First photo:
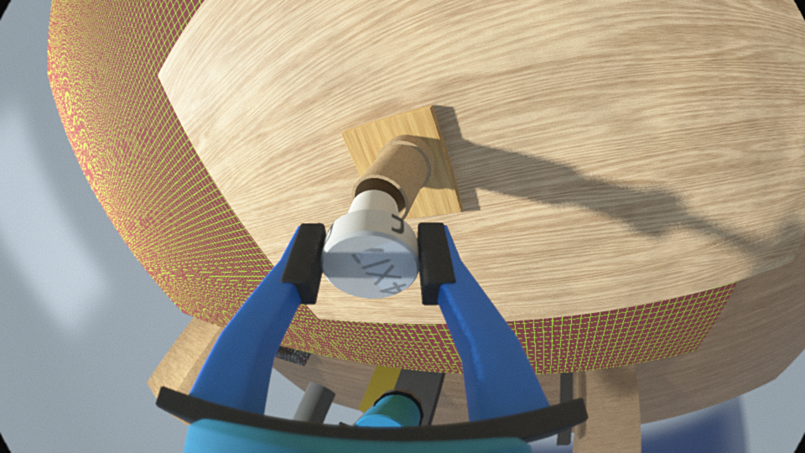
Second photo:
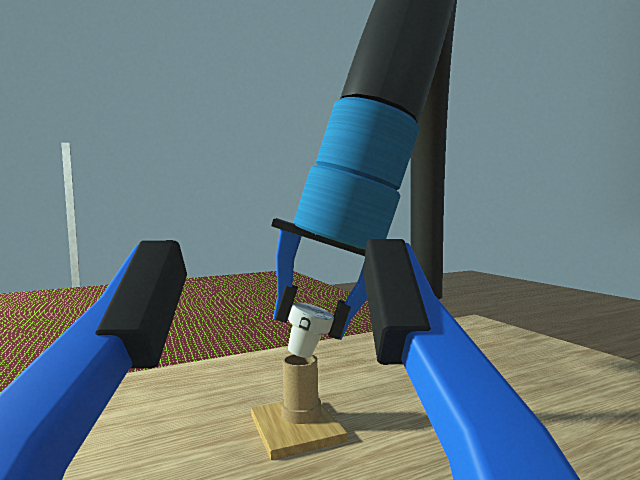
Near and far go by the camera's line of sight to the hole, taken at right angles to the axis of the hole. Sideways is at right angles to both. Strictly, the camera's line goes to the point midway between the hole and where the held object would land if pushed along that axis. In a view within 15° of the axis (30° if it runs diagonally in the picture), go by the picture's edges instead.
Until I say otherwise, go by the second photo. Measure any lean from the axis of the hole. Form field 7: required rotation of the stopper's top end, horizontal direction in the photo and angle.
Left, 19°
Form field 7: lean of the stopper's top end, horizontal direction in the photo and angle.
Right, 19°
